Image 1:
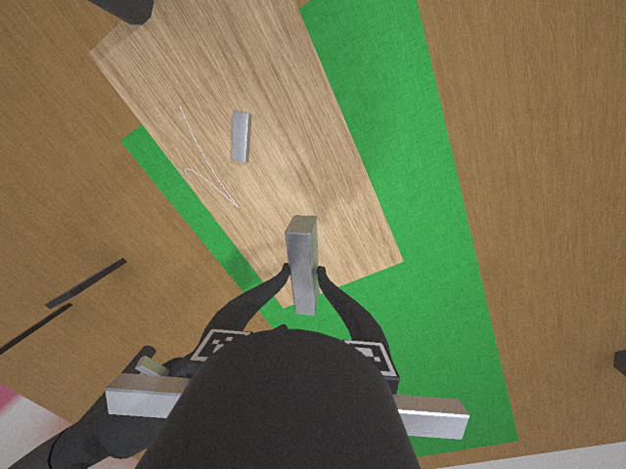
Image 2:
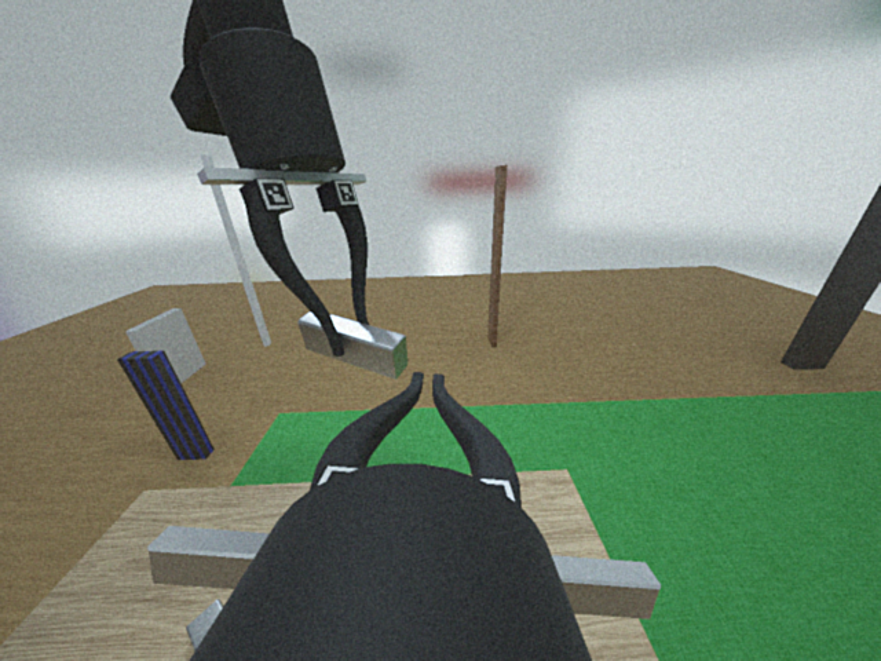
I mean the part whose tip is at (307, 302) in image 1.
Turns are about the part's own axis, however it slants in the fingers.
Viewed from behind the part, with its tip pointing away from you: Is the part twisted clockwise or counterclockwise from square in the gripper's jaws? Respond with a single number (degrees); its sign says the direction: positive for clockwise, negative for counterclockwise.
8
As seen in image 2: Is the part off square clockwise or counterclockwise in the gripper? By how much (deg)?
Counterclockwise, 8°
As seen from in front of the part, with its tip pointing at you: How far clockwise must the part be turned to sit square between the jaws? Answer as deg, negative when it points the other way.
8
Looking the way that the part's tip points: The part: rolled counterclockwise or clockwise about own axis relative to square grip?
Clockwise
